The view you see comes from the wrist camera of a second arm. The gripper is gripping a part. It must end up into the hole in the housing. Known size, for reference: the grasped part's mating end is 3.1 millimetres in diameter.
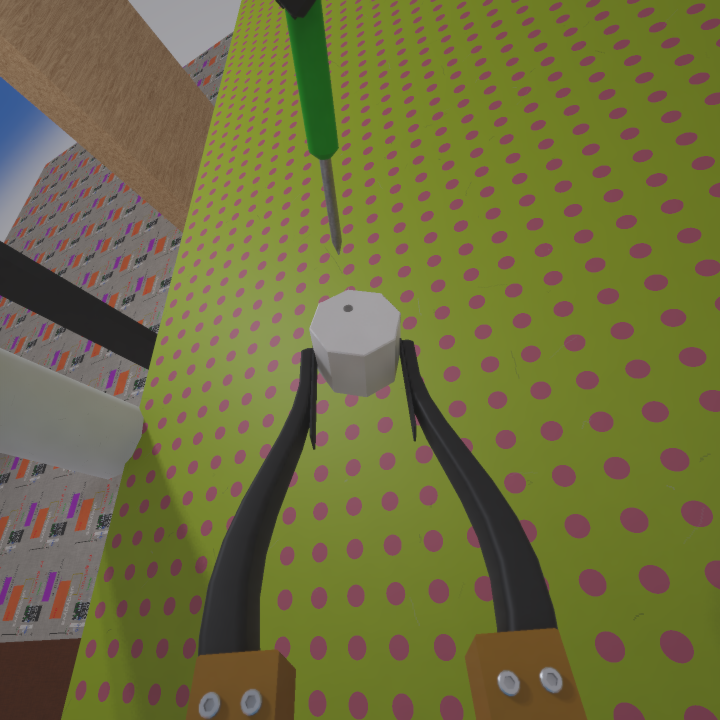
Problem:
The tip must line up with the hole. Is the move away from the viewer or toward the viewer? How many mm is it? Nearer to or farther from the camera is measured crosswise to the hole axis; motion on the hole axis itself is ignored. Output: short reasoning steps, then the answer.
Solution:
Tip at (338, 254), hole at (348, 308)
Gap along the axis ≈ 23.9 mm
Pushed straight in, it lands at (344, 309)
Its miss has a component of 0.6 px toward the viewer
Scale that way ≈ 2.02 px/mm
Offset = 0.6 / 2.02 = 0.3 mm
Final answer: away, 0.3 mm
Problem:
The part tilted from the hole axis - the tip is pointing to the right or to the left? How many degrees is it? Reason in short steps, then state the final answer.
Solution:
Tip at (338, 254)
50 mm back along its center line: (311, 64)
If it were straight, that would be at (318, 70)
The difference has a component of 6.4 px to the left
At about 4.5 px/mm, that's 6.4 / 4.5 = 1.4 mm
Its tail end leans asin(1.4 / 50) = 2° that way, so its tip points to the right
Final answer: right, 2 degrees
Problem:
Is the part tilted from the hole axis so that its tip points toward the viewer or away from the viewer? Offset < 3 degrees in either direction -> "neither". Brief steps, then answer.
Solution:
If it were straight, the part would be seen about 52° from end-on
It's seen about 58° from end-on
Its tail end leans 58 - 52 = 6° away from the viewer, so its tip points toward the viewer
Final answer: toward
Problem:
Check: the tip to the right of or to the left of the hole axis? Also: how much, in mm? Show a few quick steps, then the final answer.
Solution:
Tip at (338, 254), hole at (348, 308)
Gap along the axis ≈ 23.9 mm
Pushed straight in, it lands at (344, 309)
Its miss has a component of 3.4 px to the left
Scale that way ≈ 2.83 px/mm
Offset = 3.4 / 2.83 = 1.2 mm
Final answer: left, 1.2 mm
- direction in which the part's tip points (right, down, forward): [0.09, 0.69, 0.72]
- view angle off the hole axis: 45 degrees
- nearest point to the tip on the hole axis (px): (342, 253)
